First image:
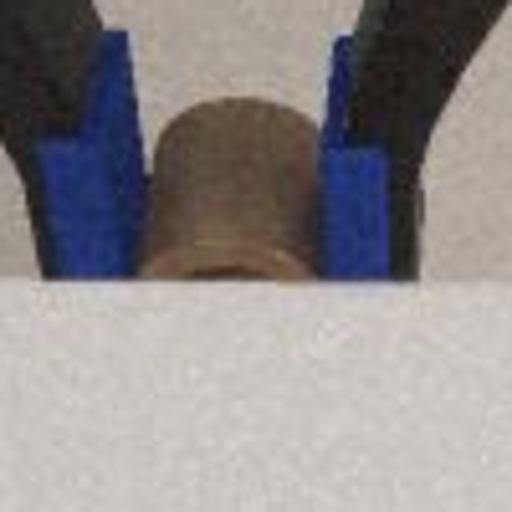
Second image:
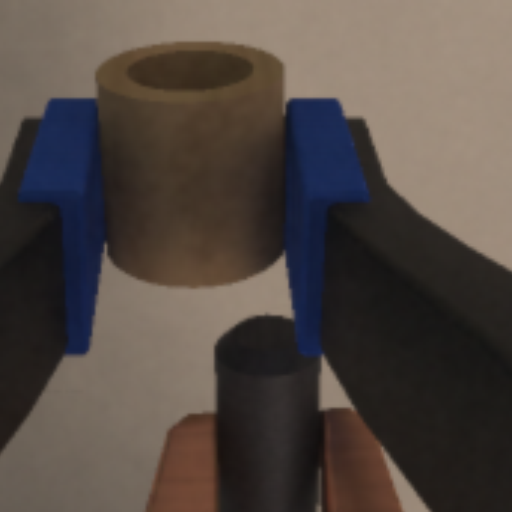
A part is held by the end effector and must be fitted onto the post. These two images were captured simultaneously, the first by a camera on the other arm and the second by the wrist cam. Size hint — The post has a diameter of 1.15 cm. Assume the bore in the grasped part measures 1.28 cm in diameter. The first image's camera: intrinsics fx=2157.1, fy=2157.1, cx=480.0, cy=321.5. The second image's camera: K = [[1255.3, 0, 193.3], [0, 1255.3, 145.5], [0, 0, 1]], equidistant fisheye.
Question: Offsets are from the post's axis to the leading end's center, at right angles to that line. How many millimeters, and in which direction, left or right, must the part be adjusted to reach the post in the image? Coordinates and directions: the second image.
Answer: 7 mm, right

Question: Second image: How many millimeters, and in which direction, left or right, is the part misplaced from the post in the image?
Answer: 7 mm, left

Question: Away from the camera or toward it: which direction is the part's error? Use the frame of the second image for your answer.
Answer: Away from the camera.

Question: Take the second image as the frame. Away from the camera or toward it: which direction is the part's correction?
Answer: Toward the camera.
